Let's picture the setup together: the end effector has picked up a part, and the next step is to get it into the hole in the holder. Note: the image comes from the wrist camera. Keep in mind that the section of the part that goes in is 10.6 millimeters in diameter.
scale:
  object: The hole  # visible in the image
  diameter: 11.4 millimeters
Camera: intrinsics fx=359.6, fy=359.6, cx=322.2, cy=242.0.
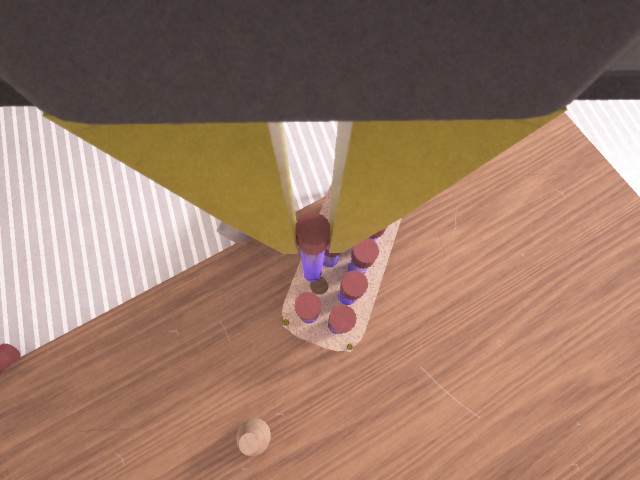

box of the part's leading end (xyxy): [304, 264, 320, 281]
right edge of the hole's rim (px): (328,285)
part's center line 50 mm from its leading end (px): (312,248)
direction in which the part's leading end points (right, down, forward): [-0.03, 0.30, 0.95]
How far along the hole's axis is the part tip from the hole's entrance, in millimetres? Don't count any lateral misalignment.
Unclear when looking along the axis: probably 0 to 20 mm. A side view would help.
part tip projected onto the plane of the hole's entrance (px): (312,278)
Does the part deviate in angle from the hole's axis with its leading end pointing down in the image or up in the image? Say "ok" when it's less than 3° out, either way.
ok
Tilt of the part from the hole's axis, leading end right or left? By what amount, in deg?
0°
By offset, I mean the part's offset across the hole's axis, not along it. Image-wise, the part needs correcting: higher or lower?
Lower
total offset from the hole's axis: 6.0 mm
